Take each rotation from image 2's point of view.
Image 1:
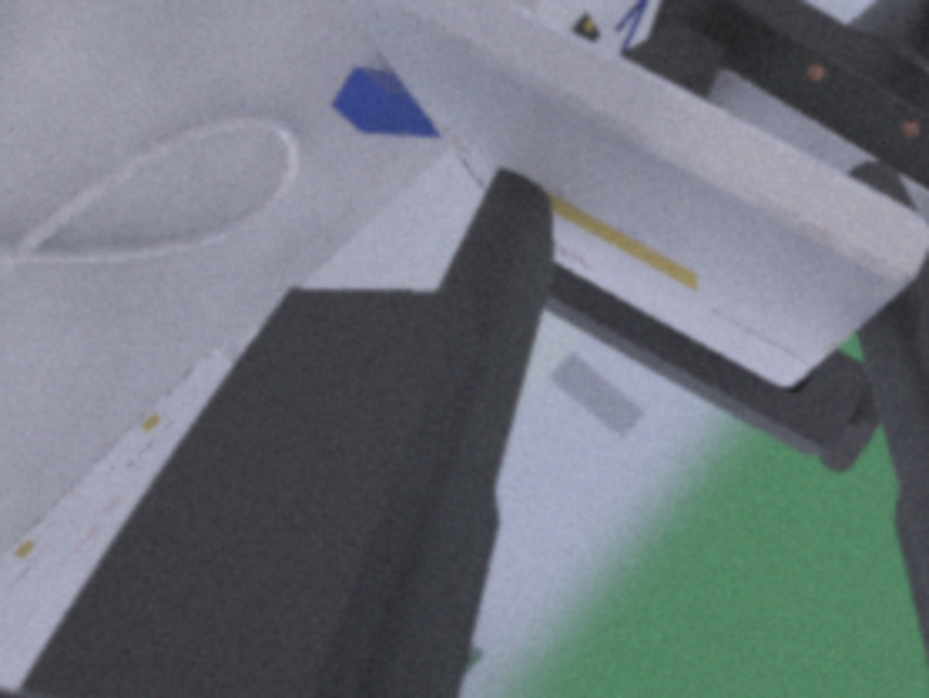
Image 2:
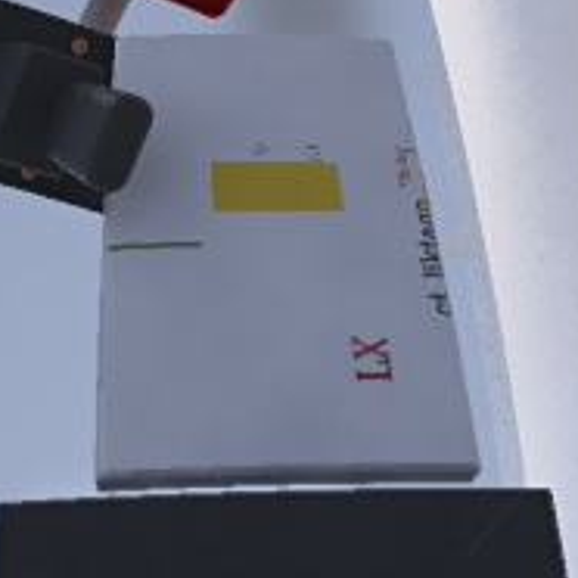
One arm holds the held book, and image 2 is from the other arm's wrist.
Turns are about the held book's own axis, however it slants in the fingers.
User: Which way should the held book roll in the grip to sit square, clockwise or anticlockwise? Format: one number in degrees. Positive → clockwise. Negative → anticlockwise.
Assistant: 29.3

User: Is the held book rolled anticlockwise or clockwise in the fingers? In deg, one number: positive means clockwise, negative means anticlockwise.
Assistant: -29.3

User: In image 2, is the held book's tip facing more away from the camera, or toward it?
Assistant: Toward
